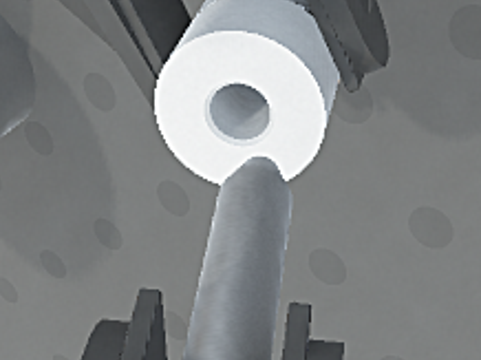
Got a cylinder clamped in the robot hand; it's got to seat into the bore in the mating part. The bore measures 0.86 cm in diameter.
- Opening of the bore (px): (238, 114)
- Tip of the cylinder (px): (260, 170)
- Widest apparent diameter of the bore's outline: 63 px
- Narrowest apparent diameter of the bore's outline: 55 px
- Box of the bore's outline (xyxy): [208, 85, 269, 142]
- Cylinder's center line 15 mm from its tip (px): (244, 260)
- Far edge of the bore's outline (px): (229, 139)
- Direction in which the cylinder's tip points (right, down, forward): [0.12, -0.72, 0.69]
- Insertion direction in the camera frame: [0.19, -0.60, 0.78]
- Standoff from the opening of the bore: 20.9 mm
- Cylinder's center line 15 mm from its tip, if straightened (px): (234, 242)
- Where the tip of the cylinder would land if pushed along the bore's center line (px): (289, 91)
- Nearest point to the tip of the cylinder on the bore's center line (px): (203, 193)

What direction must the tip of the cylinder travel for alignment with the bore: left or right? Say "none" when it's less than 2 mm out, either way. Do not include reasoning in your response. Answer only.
Left

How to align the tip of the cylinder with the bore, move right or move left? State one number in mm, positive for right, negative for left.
-5.2

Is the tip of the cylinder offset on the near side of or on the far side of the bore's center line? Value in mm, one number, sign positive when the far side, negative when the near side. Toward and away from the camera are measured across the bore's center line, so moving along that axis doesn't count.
-6.1

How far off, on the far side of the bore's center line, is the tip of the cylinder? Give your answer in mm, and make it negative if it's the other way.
-6.1

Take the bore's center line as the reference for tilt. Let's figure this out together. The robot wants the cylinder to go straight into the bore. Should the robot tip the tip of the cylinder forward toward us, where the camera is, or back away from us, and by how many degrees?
Back away from us, 7 degrees.

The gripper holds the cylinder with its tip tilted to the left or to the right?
The tip is tilted to the left.

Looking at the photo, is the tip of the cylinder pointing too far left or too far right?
It's pointing too far left.
